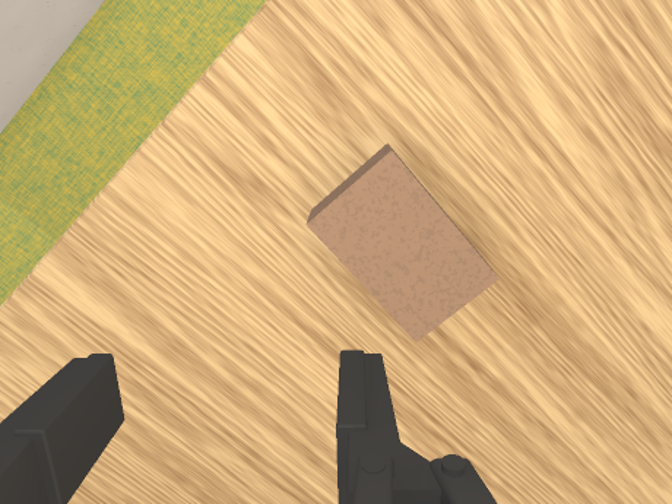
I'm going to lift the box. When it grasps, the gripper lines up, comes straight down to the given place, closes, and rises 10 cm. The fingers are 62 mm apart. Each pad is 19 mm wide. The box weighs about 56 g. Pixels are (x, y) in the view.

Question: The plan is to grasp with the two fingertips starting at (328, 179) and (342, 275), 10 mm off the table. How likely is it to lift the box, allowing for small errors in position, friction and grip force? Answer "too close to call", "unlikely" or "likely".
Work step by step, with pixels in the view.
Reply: Way in: clear.
The fingers overlap it by 27 mm from their tips.
They meet a corner or a slope.
That's too steep for friction to hold.
Answer: unlikely
